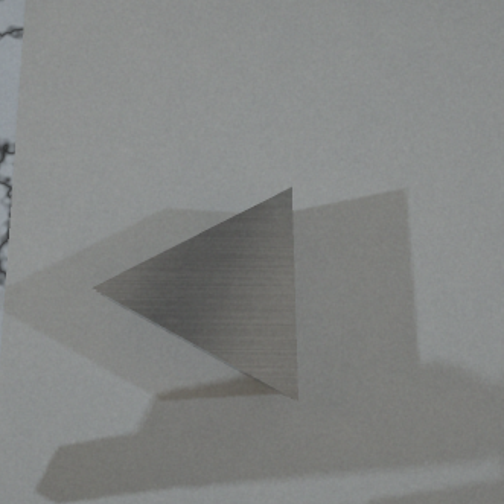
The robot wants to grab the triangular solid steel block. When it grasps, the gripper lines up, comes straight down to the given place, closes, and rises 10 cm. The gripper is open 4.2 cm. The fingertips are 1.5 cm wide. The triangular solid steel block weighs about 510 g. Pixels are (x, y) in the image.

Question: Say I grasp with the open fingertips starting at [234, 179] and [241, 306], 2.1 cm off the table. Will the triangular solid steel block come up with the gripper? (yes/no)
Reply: no
